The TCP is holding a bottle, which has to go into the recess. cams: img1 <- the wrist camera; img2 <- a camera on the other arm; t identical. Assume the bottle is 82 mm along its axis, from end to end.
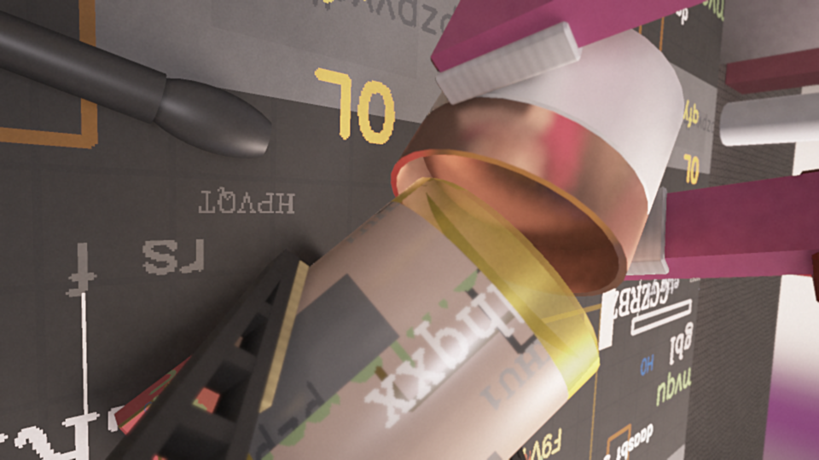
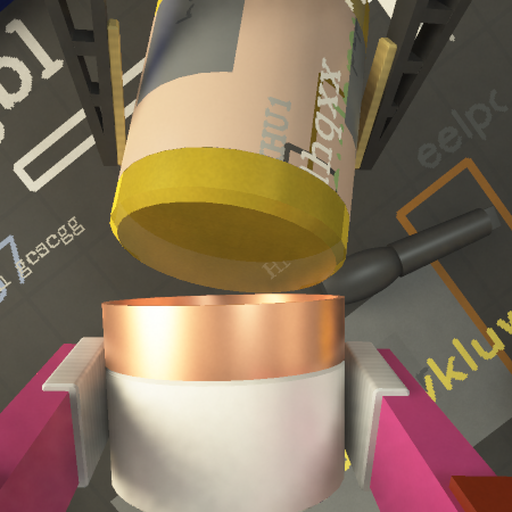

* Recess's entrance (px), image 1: [497, 232]
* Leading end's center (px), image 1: [501, 269]
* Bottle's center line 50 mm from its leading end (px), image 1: [330, 422]
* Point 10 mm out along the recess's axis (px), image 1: [480, 266]
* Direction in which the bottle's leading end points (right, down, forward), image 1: [0.76, -0.63, 0.17]
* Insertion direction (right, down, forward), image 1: [0.47, -0.81, 0.34]
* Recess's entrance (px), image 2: [223, 298]
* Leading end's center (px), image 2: [225, 256]
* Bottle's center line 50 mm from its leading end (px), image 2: [253, 81]
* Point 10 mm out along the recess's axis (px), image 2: [222, 259]
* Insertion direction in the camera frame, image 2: [0.03, 0.99, 0.11]
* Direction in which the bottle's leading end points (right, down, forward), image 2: [-0.15, 0.96, -0.22]
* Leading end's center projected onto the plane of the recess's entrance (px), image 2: [227, 299]
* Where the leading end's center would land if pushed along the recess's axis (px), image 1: [519, 232]
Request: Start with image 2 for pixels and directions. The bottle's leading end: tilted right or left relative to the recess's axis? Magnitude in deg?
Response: Left, 10.0°
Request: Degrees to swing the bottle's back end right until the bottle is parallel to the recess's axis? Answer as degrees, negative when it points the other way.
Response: -10.0
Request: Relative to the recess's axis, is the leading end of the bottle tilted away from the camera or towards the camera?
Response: Towards
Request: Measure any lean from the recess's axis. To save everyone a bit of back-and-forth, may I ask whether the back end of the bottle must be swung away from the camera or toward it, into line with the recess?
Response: Toward
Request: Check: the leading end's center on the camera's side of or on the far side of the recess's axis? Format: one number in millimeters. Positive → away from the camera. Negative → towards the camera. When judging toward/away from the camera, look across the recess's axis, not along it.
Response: -7.0
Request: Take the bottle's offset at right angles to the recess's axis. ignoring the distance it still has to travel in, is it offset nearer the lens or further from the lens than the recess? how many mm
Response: nearer the lens, 7.0 mm
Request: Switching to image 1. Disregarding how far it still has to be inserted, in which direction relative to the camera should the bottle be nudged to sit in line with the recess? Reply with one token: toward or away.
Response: away
